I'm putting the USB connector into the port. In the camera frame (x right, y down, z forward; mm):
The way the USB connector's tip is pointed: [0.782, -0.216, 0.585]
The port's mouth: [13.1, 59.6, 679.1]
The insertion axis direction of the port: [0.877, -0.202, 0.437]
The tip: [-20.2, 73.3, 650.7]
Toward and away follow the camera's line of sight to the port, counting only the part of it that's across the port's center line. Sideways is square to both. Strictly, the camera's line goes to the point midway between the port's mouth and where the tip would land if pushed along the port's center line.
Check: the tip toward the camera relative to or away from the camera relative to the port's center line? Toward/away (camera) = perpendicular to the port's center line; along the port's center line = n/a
toward
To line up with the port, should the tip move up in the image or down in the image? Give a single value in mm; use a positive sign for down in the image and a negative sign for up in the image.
-6.9
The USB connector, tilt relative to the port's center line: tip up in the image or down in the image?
up
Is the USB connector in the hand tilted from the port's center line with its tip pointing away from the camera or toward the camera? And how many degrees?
away, 9.7°
